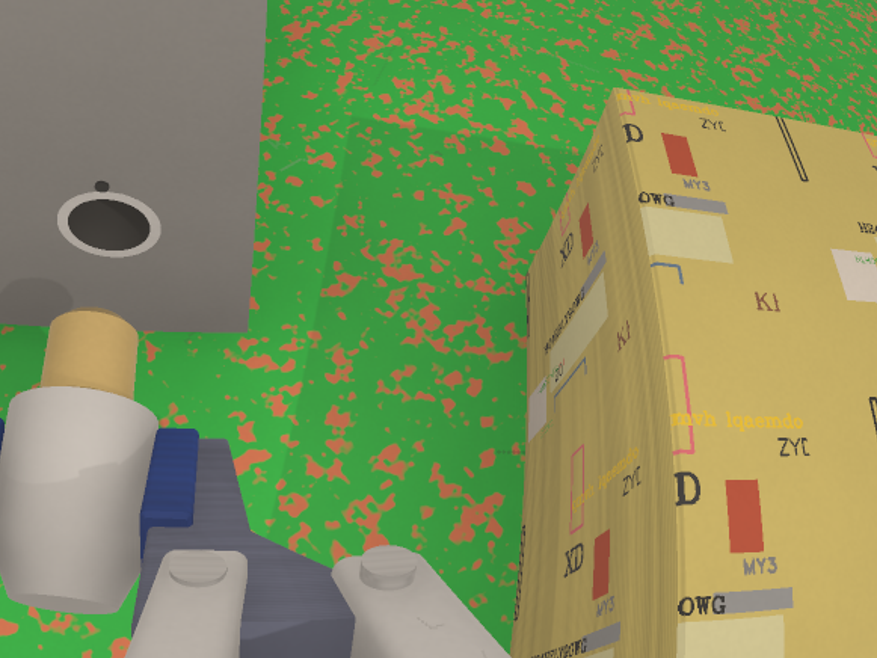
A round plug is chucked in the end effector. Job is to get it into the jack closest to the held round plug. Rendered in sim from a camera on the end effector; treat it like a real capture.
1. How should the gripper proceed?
It's lined up and straight, so guide it straight in.
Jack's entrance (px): (108, 226)
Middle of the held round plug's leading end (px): (95, 323)
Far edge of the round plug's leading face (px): (93, 337)
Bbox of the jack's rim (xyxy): [67, 199, 150, 250]
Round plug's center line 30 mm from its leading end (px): (69, 543)
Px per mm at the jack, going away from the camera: 4.2
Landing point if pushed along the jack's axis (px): (108, 225)
